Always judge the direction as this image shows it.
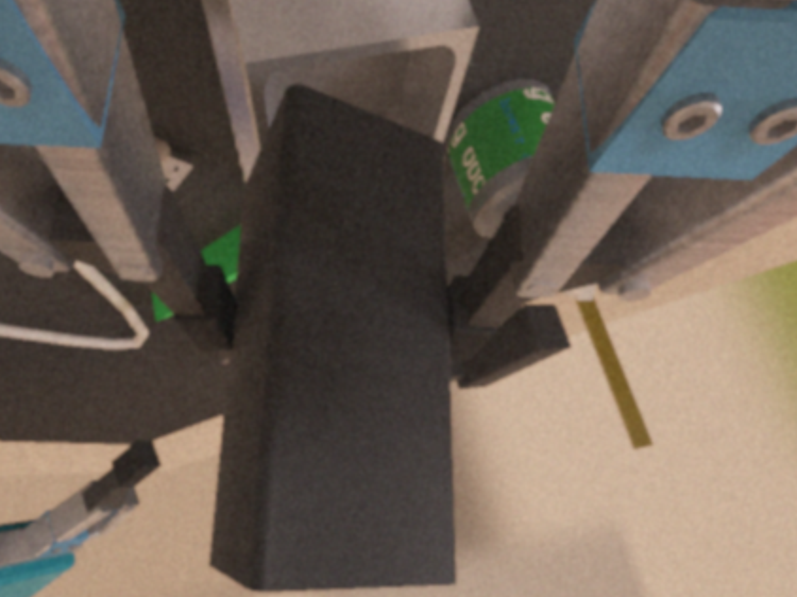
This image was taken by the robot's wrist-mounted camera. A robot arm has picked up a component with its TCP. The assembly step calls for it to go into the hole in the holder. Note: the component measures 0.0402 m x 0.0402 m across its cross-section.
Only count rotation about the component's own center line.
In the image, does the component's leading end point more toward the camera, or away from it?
Away

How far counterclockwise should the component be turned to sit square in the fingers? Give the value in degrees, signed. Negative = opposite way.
23.1
